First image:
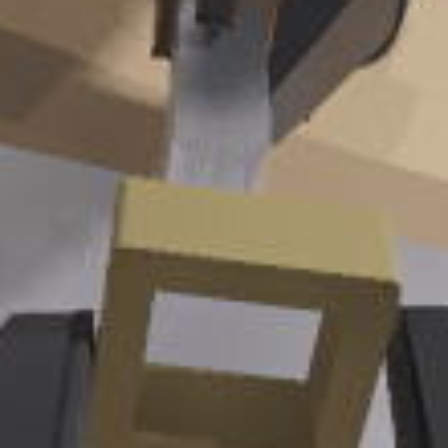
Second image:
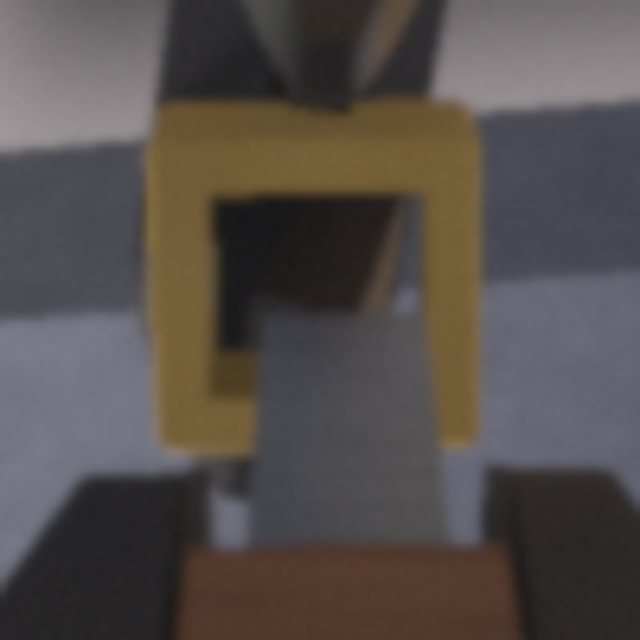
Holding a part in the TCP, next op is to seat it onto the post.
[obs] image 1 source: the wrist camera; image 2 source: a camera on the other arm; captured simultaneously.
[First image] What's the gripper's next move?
It's lined up and straight, so slide it straight on.
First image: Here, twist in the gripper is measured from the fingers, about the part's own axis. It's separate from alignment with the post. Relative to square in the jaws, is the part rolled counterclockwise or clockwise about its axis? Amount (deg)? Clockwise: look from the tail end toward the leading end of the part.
Clockwise, 10°
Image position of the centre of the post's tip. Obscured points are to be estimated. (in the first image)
(215, 193)
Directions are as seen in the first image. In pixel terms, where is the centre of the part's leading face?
(235, 303)
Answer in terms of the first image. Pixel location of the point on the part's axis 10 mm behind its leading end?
(236, 360)
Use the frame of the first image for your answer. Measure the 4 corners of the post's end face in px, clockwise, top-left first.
(185, 159), (255, 168), (244, 226), (176, 217)
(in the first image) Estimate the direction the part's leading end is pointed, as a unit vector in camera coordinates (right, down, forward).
[0.01, -0.56, 0.83]
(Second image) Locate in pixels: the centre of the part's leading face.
(315, 297)
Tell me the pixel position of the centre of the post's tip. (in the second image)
(345, 380)
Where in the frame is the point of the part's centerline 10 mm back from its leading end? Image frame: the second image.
(316, 263)
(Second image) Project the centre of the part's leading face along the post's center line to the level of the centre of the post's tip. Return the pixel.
(312, 403)
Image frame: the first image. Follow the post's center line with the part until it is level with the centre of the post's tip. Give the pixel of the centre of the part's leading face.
(234, 177)
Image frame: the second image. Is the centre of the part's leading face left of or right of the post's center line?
Left
